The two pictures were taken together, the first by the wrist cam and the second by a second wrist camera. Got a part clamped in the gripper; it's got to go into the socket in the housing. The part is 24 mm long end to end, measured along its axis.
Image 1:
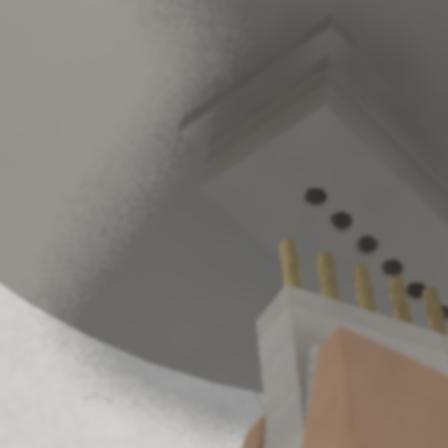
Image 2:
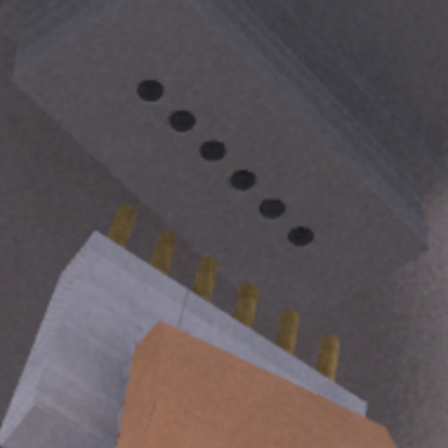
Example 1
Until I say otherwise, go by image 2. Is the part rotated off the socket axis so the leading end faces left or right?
right

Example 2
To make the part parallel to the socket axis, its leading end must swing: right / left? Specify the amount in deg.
left, 8 deg

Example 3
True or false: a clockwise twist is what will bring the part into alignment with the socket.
True

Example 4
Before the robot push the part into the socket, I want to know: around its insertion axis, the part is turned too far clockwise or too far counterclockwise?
Too far counterclockwise

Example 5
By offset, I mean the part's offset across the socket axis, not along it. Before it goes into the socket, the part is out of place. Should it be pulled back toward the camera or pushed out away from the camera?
Pulled back

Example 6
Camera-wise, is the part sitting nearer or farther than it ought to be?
farther

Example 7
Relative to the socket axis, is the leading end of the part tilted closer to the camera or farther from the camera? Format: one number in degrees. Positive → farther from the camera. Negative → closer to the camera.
6

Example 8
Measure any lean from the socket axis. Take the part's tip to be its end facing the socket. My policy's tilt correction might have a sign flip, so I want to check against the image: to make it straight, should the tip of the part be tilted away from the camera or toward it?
The tip should be tilted toward the camera.
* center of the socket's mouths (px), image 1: x=379, y=257
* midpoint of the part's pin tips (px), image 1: x=378, y=275
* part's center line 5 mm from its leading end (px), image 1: x=387, y=322
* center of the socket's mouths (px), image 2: x=227, y=167
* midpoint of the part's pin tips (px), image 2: x=229, y=278
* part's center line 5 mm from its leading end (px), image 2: x=218, y=321
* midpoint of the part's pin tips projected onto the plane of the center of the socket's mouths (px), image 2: x=228, y=213
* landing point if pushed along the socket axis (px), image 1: x=378, y=219

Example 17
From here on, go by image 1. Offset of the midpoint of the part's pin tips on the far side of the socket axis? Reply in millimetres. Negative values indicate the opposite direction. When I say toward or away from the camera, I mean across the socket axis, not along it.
-4

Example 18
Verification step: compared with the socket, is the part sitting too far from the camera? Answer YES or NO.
NO

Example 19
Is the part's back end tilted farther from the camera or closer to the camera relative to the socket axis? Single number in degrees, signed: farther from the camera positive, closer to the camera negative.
6

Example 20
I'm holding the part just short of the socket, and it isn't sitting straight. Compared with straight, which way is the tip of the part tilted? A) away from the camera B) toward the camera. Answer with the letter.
B
